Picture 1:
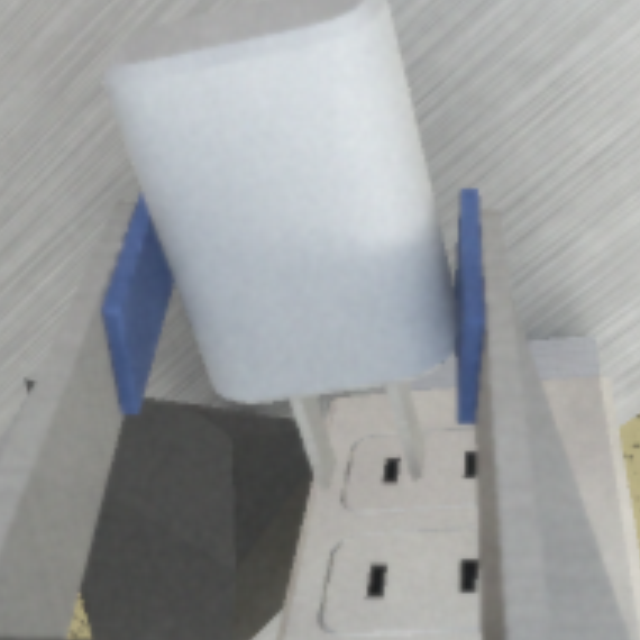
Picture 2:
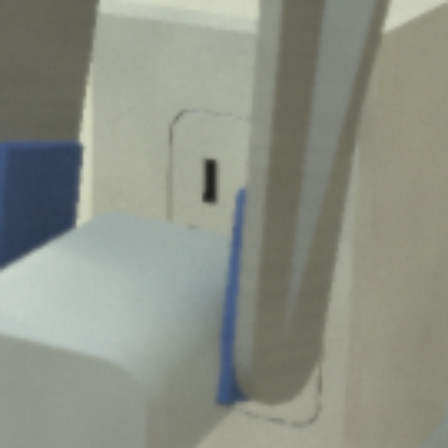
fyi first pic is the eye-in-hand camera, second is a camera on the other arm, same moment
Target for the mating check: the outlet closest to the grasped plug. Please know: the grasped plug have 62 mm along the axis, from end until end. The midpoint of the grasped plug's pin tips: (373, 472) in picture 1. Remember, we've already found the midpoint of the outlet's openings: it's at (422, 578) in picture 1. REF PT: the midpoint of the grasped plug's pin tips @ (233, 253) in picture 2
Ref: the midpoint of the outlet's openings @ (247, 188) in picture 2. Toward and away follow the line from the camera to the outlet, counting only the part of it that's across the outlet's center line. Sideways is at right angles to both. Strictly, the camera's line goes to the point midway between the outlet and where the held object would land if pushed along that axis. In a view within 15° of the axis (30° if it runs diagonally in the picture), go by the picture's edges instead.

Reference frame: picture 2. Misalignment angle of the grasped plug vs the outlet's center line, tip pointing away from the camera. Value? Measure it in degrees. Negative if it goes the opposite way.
5.2
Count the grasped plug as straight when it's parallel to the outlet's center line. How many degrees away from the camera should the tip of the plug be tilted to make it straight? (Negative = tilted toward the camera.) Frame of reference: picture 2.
-5.2°
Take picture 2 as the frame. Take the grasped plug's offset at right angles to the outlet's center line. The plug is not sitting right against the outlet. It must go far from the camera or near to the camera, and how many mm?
Far from the camera, by 0.8 mm.
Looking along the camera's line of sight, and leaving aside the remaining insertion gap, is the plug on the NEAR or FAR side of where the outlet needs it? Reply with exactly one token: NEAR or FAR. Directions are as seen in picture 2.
NEAR
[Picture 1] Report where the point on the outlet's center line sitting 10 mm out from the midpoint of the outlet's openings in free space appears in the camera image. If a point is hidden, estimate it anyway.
(412, 519)
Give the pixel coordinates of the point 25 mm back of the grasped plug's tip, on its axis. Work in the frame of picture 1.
(326, 313)
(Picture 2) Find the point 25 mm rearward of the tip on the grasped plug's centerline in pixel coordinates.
(163, 306)
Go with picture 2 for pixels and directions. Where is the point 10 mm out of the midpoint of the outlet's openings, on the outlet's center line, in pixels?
(217, 206)
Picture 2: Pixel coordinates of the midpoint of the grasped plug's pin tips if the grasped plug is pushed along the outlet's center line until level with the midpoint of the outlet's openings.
(276, 224)
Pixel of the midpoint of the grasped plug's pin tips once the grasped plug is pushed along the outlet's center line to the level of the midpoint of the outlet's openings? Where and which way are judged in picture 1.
(389, 557)
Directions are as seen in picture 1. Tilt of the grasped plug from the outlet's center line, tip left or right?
right
